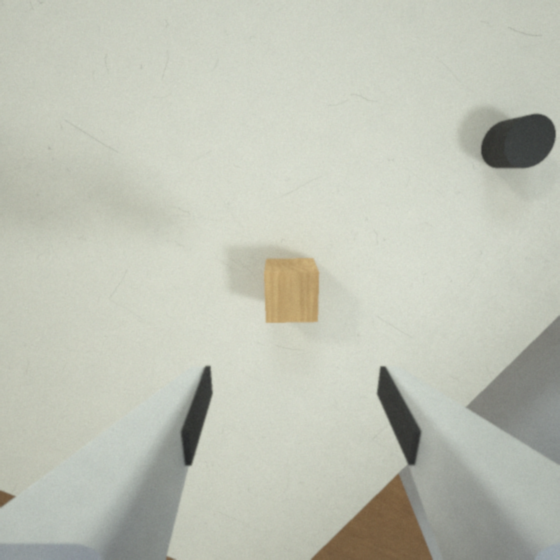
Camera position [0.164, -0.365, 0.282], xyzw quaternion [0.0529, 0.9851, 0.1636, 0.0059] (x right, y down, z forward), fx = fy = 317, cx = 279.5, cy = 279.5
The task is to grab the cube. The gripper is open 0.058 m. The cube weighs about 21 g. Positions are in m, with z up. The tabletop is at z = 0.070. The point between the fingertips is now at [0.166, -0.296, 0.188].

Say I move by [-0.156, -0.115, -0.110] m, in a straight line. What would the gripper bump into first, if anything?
Nothing

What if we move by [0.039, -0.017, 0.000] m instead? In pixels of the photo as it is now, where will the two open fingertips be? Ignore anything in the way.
[90, 348] and [262, 349]

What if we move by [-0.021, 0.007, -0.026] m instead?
[274, 350] and [407, 350]
